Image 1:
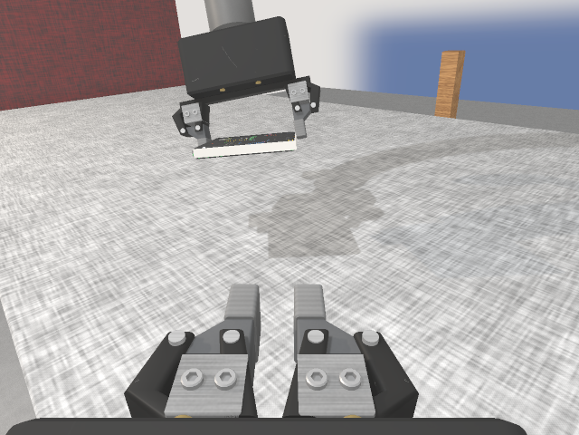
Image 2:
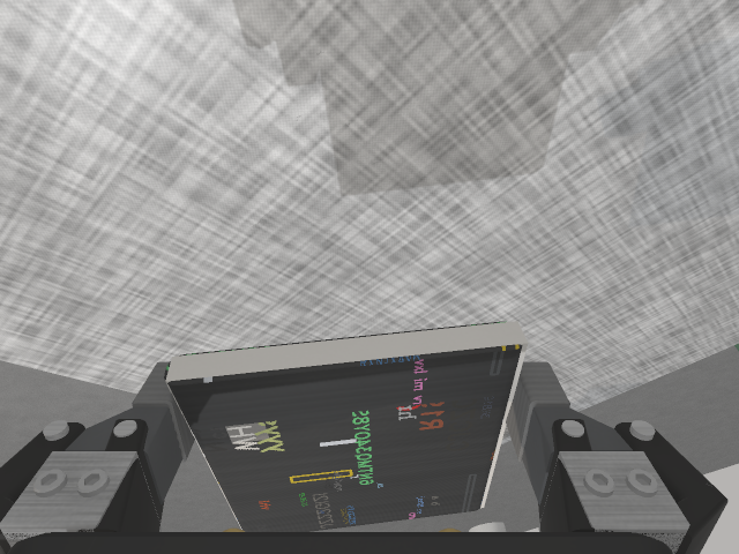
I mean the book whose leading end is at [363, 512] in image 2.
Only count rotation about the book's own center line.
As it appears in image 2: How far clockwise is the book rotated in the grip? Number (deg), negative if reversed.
-6.0
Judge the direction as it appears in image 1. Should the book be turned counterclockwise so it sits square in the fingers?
yes
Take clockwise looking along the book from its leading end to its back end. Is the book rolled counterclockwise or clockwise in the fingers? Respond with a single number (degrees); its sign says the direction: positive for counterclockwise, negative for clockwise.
-6.0
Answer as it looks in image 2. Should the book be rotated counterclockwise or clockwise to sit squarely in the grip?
clockwise
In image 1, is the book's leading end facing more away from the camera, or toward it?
toward
